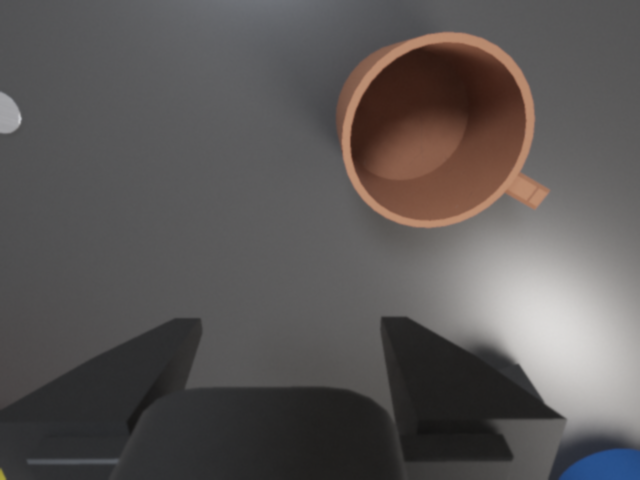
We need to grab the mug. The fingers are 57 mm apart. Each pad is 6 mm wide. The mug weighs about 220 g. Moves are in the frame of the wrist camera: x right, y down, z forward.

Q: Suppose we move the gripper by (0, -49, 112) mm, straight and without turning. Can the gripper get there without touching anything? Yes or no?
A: No

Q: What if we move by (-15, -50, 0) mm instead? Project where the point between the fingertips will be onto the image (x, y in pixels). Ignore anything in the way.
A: (243, 165)

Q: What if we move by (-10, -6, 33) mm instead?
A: (270, 290)

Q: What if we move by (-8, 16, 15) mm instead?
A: (272, 361)

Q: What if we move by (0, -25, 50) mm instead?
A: (299, 244)
